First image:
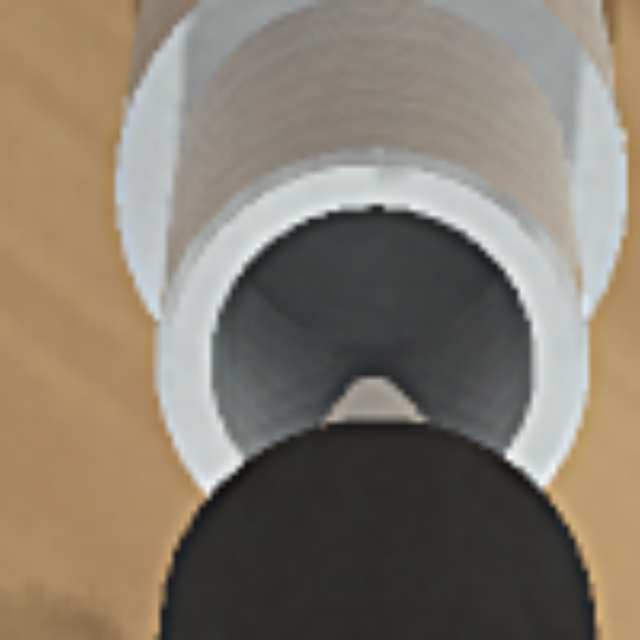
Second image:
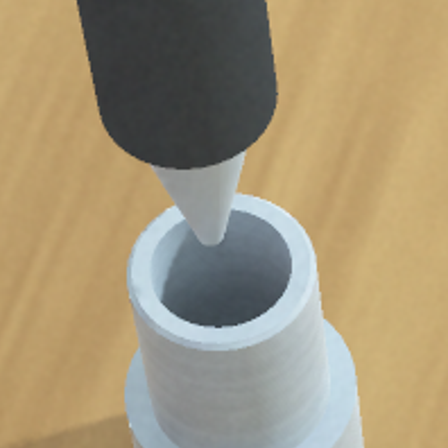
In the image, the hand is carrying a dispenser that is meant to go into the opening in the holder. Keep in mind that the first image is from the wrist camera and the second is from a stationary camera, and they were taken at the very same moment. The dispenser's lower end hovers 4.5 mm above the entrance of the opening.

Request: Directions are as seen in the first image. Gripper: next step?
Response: It's lined up and straight, so push it straight in.
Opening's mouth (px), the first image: (372, 364)
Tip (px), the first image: (373, 405)
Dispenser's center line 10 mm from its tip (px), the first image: (375, 532)
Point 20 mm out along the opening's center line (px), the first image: (374, 619)
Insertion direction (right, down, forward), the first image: [0.00, -0.10, 0.99]
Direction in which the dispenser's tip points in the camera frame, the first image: [0.00, -0.10, 0.99]
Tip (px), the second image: (210, 235)
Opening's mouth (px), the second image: (220, 267)
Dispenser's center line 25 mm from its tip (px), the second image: (175, 23)
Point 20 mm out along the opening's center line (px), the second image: (194, 107)
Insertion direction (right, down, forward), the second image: [-0.01, 0.50, 0.87]
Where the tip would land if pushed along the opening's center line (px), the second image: (216, 269)
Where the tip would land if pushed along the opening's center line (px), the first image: (373, 353)
